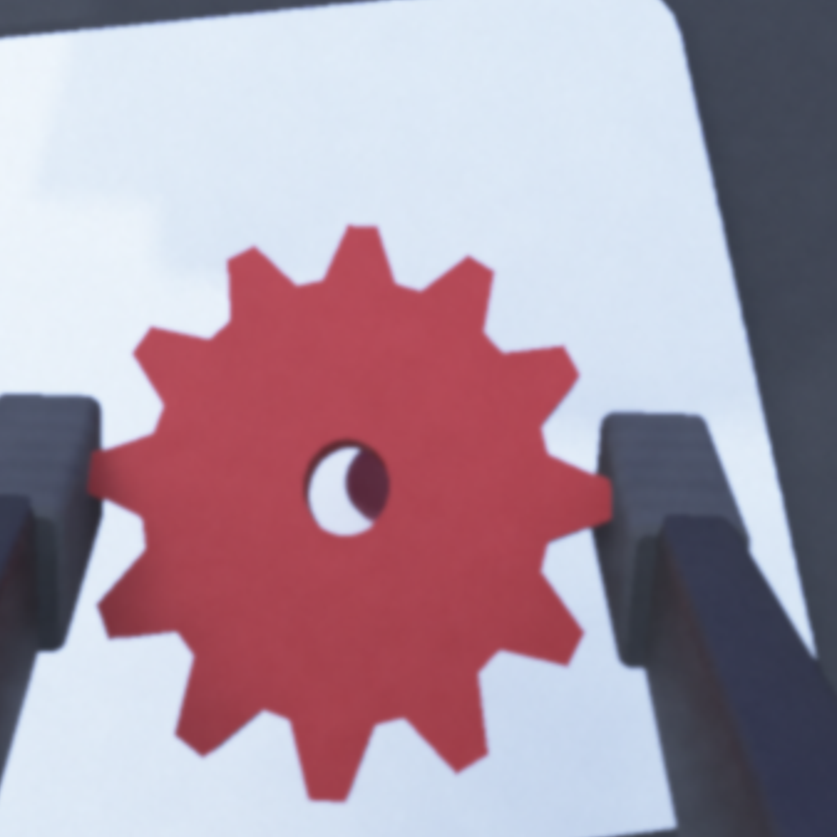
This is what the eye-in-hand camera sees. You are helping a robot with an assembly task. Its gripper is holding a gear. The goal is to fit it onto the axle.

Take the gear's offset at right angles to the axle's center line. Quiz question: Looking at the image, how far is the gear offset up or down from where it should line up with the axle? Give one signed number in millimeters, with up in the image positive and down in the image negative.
-1.3 mm
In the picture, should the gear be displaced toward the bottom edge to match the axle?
No
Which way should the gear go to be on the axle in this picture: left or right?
right
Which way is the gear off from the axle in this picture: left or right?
left
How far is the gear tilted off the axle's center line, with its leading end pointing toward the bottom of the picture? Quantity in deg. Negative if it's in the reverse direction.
2.8
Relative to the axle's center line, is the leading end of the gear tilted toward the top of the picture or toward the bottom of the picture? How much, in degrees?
2.8 degrees down
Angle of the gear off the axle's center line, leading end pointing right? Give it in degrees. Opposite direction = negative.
2.0
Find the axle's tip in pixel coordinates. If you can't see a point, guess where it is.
(378, 481)
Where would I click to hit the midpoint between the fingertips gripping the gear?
(349, 466)
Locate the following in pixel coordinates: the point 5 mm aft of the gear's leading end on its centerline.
(348, 488)
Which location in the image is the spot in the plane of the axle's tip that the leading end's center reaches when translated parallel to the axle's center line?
(354, 497)
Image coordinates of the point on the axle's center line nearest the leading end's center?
(378, 476)
